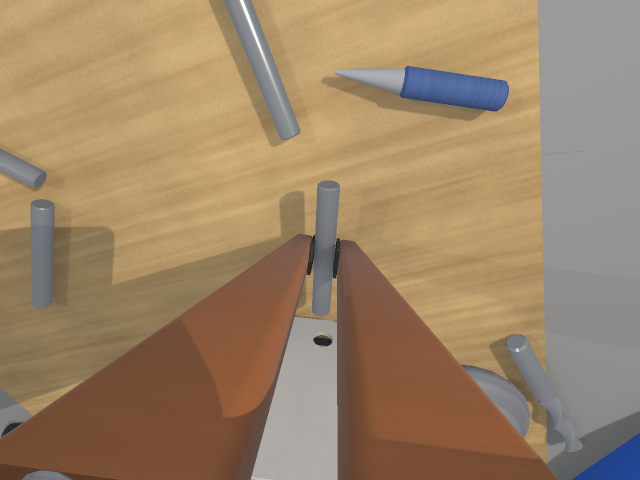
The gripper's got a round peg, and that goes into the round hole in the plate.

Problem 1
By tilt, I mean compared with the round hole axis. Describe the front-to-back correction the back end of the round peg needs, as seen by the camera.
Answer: Leaning away from the camera
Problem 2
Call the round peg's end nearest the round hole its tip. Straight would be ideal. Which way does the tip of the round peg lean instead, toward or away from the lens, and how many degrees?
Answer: Away from the lens, 3°
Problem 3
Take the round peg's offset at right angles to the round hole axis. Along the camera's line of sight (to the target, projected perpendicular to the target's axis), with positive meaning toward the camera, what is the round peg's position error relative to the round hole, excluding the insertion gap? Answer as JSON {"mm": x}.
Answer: {"mm": -4}
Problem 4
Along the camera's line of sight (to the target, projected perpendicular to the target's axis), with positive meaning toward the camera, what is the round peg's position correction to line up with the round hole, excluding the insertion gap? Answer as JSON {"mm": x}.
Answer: {"mm": 4}
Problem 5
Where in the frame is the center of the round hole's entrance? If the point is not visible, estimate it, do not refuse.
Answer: [322, 339]
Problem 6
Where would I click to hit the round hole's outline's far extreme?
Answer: [323, 331]
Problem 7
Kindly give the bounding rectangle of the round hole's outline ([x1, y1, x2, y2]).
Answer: [313, 331, 332, 346]
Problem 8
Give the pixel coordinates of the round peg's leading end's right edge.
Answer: [328, 311]
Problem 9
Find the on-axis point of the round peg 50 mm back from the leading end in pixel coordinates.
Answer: [326, 217]
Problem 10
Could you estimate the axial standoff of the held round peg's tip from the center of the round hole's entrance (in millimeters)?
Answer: 14 mm
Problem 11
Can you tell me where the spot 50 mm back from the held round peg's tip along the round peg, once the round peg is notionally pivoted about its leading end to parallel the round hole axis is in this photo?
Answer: [332, 214]
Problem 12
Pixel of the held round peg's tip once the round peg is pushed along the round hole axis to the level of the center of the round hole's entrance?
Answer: [318, 332]
